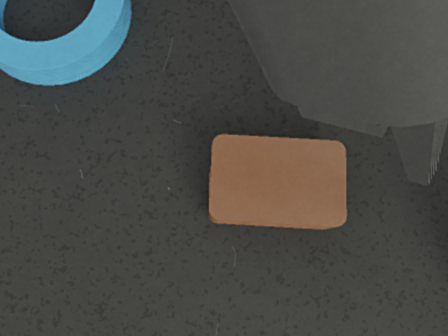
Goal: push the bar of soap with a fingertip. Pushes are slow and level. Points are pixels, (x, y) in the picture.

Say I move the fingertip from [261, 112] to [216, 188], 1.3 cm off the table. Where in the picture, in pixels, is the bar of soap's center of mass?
[274, 183]

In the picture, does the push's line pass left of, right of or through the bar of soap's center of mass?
Left of it

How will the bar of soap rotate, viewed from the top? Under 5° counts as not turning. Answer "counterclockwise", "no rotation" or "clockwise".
counterclockwise
